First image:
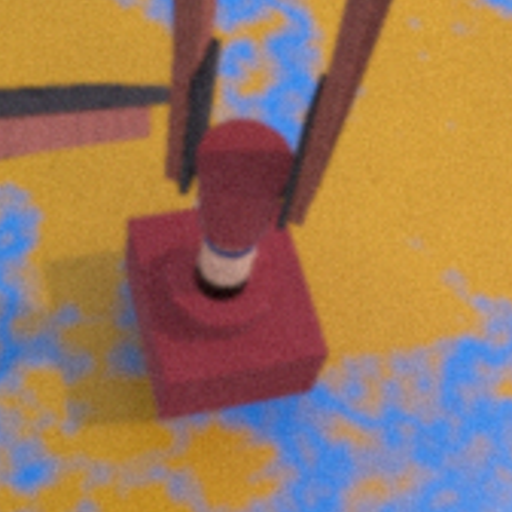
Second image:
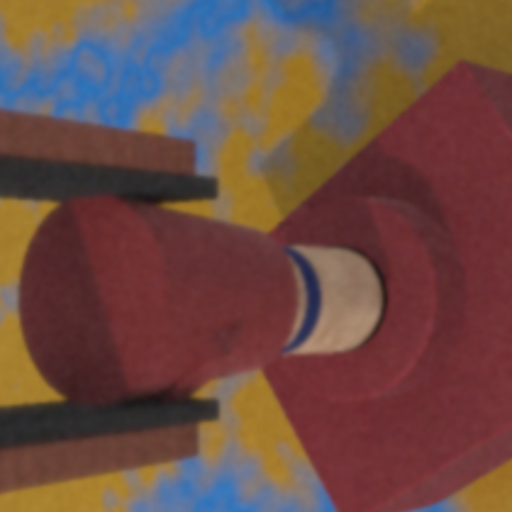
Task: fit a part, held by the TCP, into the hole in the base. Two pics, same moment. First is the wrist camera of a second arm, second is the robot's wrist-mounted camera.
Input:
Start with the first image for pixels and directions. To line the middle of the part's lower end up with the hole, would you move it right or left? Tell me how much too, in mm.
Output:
0.5 mm left
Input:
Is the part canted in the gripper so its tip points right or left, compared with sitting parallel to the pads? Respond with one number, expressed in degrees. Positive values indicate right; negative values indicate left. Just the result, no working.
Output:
1
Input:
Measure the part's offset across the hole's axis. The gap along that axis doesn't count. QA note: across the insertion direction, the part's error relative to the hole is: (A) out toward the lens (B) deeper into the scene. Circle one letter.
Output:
B
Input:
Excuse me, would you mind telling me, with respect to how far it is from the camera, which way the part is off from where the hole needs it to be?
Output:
Too far from the camera
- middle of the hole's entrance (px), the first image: [220, 277]
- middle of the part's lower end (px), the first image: [225, 263]
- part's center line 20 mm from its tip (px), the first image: [233, 223]
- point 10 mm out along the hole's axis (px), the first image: [224, 258]
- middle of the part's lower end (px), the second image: [339, 300]
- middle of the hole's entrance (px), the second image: [340, 299]
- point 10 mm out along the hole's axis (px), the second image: [299, 299]
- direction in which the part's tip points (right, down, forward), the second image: [0.71, -0.05, 0.70]
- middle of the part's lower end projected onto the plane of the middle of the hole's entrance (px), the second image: [354, 300]
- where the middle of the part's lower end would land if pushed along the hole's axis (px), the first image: [223, 270]
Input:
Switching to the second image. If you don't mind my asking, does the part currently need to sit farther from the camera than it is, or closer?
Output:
farther
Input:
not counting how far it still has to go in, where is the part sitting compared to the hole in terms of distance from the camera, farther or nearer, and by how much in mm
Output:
nearer, 2.2 mm
